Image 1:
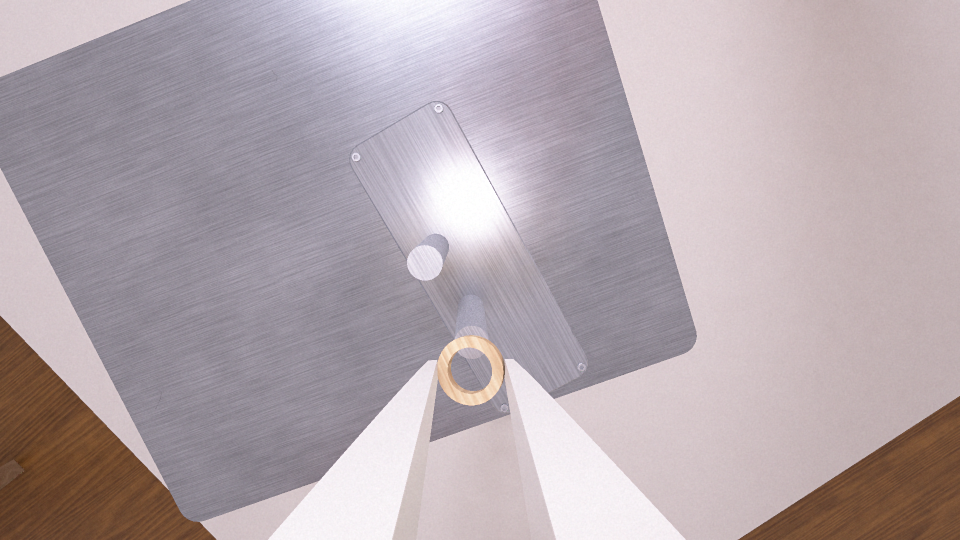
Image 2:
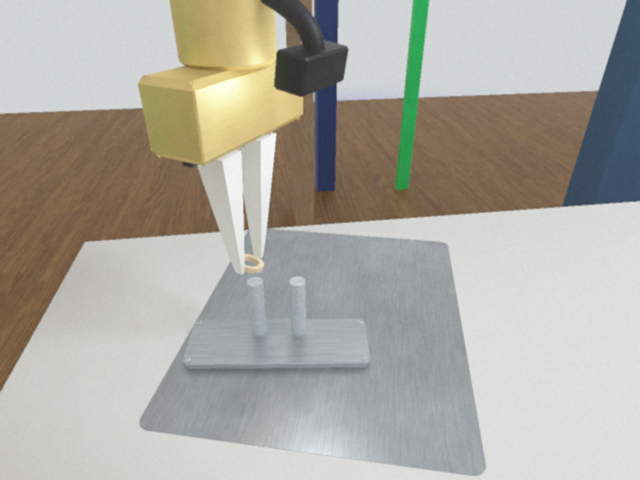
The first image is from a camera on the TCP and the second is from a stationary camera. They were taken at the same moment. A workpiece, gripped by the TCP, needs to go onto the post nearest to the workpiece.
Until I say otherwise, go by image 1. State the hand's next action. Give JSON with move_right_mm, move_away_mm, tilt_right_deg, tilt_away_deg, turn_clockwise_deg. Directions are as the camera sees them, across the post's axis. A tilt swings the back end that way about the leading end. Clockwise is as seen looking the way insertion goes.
{"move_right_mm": -0.1, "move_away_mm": -5.1, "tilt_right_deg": 13, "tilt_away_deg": 12, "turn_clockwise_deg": 0}
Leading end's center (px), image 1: x=472, y=368
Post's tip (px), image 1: x=471, y=342
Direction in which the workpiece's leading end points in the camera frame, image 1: [0.22, 0.05, 0.97]
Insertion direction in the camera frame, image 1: [-0.01, -0.15, 0.99]
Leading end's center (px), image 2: x=248, y=265
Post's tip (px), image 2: x=254, y=281
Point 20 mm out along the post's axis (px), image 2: x=253, y=263
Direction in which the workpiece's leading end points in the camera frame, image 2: [-0.29, 0.87, 0.41]
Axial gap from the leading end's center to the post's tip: 15.8 mm
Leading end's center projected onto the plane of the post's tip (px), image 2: x=250, y=280
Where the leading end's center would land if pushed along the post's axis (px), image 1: x=472, y=354
